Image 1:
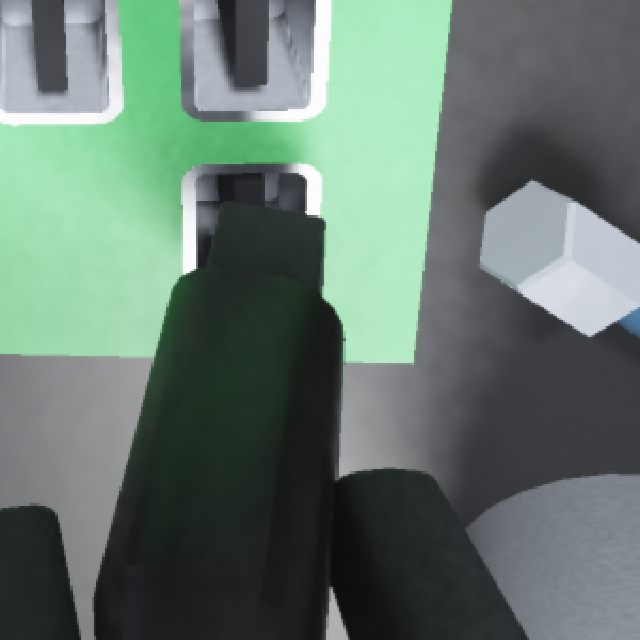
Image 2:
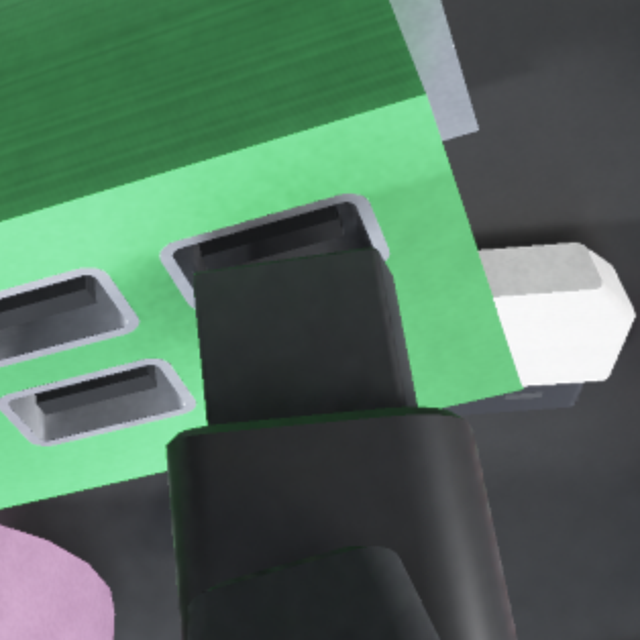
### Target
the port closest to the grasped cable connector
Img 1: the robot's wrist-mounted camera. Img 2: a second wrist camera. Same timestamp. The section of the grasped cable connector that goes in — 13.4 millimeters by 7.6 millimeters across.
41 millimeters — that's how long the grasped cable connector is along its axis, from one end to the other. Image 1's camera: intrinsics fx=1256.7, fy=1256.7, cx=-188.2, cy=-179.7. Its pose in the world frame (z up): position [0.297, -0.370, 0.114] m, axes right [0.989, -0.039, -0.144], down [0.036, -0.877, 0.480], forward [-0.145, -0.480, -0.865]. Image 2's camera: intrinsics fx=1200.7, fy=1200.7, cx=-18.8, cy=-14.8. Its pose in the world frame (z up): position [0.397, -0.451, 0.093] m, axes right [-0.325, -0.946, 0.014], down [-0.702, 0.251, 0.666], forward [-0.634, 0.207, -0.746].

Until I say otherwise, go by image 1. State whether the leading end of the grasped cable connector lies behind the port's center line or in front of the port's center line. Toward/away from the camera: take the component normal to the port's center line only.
Behind
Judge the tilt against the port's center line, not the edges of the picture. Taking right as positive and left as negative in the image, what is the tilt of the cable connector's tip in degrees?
14°
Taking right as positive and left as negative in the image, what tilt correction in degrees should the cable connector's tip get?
-14°
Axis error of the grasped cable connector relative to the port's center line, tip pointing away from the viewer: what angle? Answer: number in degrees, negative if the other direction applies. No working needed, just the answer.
+10
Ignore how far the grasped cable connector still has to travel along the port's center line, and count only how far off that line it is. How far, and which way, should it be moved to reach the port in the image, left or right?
1 mm left
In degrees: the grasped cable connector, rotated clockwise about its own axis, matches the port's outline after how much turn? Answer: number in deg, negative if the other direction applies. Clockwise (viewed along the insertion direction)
0
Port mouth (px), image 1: (250, 239)
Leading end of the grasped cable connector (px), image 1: (271, 277)
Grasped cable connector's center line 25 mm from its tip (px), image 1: (227, 549)
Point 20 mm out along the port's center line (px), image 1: (298, 473)
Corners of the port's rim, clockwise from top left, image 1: (195, 173), (308, 172), (302, 301), (196, 300)
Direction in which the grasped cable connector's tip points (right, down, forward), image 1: [0.41, -0.36, 0.84]
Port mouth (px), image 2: (274, 255)
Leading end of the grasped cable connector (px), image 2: (292, 273)
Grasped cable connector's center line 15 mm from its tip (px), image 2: (324, 492)
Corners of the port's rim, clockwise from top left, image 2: (169, 250), (353, 198), (378, 259), (203, 306)
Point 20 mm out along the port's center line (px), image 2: (336, 516)
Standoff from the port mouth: 3 mm
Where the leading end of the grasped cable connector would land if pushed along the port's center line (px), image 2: (284, 242)
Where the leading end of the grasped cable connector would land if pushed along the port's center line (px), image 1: (265, 249)
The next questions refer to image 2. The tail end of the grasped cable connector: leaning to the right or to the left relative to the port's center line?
Left
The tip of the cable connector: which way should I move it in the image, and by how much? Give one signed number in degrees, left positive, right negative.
5°
